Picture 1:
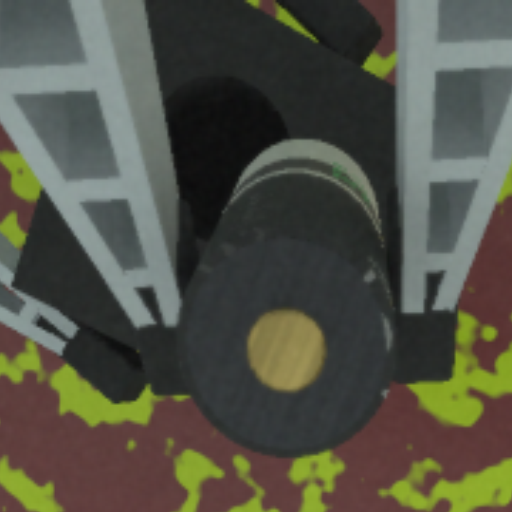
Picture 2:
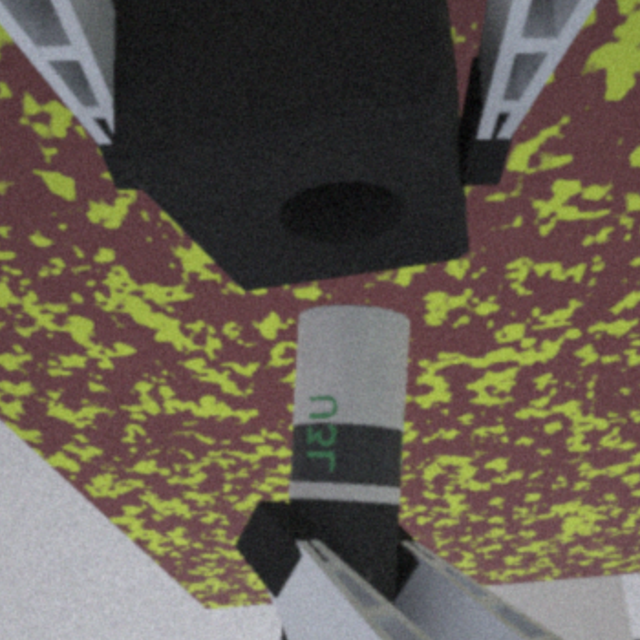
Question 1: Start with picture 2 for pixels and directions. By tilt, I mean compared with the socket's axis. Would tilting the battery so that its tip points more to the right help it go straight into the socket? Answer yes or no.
no

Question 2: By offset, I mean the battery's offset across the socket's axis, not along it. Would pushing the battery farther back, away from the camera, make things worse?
Yes

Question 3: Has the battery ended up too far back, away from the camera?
Yes

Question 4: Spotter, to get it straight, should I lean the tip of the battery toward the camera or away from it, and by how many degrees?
Away from the camera, 5°

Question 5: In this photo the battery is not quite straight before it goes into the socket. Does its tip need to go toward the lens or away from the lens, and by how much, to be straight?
Away from the lens, 5°

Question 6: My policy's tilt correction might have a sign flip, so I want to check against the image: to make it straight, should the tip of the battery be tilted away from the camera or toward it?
The tip should be tilted away from the camera.

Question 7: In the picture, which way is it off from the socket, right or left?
right

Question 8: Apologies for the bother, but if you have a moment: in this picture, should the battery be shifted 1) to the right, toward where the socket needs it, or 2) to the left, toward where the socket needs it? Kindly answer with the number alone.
2

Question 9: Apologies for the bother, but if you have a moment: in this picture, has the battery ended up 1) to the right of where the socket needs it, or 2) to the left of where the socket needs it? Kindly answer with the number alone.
1
